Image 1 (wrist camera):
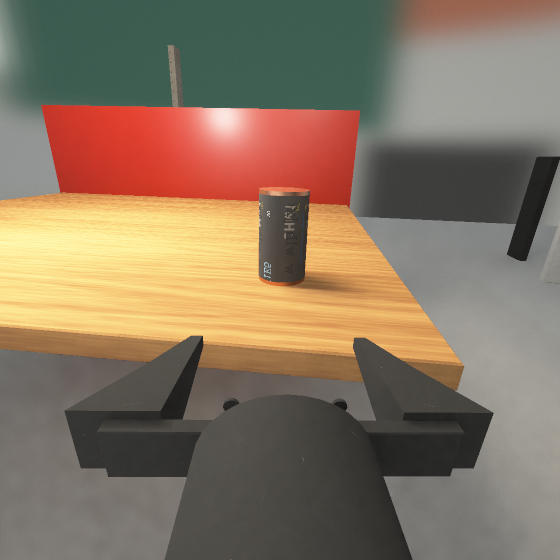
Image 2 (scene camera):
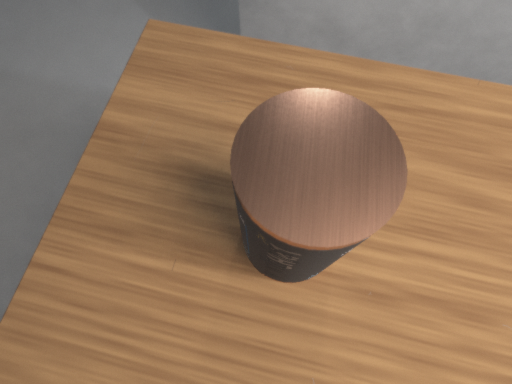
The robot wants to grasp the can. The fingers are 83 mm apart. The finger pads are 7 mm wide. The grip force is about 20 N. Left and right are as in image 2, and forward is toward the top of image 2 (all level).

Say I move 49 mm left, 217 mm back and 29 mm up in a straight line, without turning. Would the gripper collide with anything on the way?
No.
